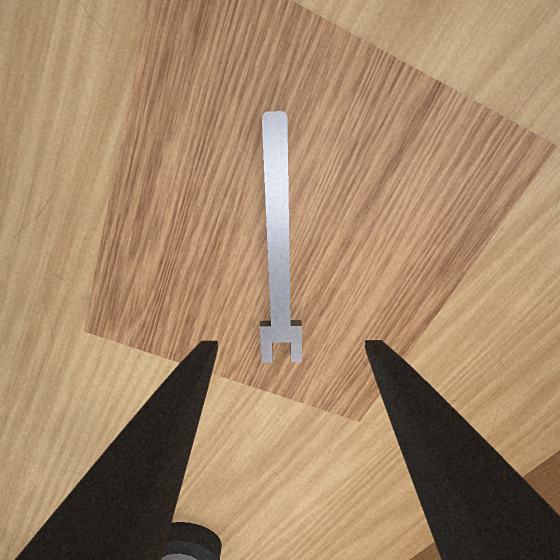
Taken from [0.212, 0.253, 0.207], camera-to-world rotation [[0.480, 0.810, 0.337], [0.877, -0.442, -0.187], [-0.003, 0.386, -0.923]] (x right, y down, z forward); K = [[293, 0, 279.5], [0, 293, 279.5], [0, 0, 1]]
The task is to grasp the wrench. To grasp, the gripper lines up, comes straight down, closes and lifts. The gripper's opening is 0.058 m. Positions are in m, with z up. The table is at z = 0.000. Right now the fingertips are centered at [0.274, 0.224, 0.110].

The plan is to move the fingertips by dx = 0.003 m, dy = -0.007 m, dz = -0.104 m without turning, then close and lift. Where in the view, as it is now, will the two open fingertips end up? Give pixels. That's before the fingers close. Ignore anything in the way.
[240, 267] and [320, 267]

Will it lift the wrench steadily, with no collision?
Yes
